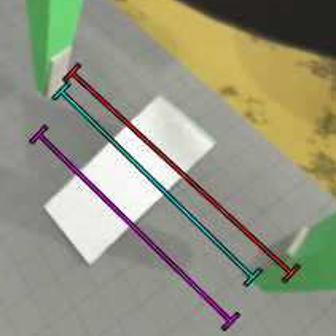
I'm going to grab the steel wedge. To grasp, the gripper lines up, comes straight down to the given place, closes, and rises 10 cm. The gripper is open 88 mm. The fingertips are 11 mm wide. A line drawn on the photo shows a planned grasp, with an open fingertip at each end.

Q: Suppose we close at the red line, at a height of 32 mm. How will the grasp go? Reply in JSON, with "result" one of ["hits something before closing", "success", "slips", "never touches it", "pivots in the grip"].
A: {"result": "never touches it"}
